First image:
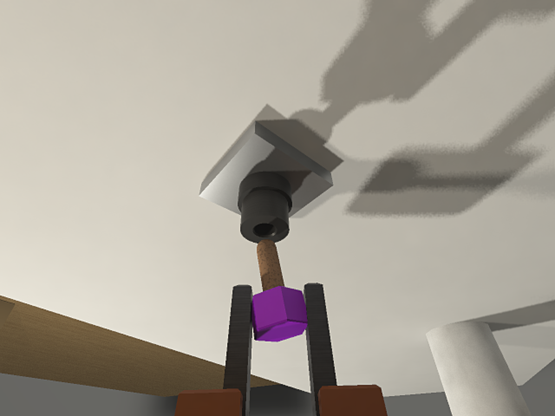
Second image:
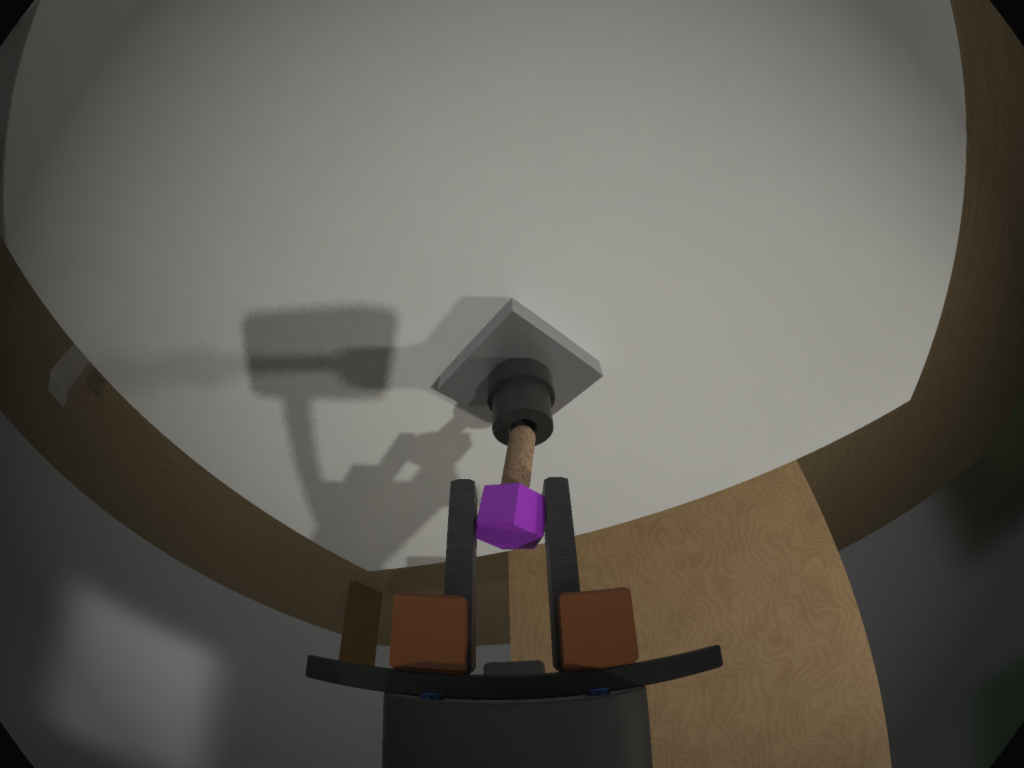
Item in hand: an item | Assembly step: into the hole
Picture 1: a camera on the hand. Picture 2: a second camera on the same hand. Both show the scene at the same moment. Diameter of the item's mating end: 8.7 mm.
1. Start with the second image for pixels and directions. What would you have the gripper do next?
Tilt the item's rear end 9° right, pivoting on its tip. Shift the item 3.9 mm away from the camera. Then slide it straight in.
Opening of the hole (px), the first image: (264, 230)
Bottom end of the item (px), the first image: (265, 241)
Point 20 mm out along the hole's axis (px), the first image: (264, 272)
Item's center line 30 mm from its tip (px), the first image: (277, 306)
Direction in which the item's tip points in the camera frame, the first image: [-0.18, -0.74, 0.65]
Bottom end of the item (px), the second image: (523, 428)
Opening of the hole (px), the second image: (523, 429)
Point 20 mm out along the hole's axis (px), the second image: (525, 477)
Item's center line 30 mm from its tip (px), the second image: (511, 508)
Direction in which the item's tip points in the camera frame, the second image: [0.13, -0.70, 0.70]
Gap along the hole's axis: 2.9 mm
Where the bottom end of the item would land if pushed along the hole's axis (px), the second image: (523, 421)
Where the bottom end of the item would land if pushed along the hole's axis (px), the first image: (265, 235)

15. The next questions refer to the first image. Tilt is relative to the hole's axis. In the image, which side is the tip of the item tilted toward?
Left

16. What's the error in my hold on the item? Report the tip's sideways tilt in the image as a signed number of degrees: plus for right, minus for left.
-9°
